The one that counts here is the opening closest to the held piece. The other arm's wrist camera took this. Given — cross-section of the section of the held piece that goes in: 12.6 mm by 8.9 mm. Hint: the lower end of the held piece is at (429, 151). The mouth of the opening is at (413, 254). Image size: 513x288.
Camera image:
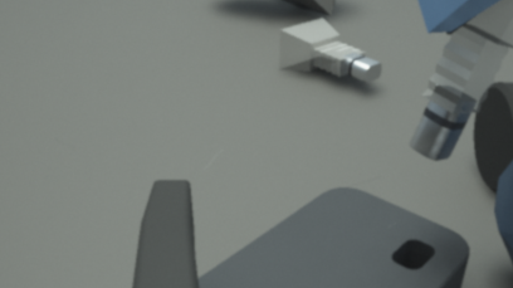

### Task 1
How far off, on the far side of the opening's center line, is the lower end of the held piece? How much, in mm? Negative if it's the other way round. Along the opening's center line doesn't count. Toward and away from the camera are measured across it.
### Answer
4.8

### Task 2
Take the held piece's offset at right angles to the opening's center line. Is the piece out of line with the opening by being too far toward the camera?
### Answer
No

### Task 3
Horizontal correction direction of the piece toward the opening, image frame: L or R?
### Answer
R

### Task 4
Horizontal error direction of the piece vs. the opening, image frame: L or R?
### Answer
L

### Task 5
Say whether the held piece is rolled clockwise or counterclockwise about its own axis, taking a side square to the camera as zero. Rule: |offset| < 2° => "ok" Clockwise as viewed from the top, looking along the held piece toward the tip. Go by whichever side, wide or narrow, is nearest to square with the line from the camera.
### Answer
Clockwise

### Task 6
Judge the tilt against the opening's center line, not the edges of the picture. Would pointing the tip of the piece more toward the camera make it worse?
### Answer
Yes

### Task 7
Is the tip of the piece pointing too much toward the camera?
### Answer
Yes

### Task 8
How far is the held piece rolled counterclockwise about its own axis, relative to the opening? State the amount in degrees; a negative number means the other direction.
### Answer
-2

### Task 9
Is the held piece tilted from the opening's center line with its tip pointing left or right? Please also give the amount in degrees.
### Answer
Left, 16°

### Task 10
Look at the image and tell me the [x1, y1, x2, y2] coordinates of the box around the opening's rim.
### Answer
[391, 239, 435, 269]

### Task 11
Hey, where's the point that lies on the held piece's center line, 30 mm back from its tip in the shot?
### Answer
(479, 44)

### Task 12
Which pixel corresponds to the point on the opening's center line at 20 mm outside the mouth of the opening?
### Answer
(424, 192)

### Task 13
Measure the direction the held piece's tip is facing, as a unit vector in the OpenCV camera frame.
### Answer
[-0.36, 0.86, 0.35]

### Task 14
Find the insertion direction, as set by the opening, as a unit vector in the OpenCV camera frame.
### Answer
[-0.04, 0.86, 0.51]

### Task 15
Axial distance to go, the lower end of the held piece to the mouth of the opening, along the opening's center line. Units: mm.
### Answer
29.5 mm

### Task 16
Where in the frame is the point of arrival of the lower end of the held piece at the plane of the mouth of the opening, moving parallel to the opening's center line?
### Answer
(413, 243)

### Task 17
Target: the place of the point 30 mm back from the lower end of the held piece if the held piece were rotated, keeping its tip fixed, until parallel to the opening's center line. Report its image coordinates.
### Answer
(445, 40)
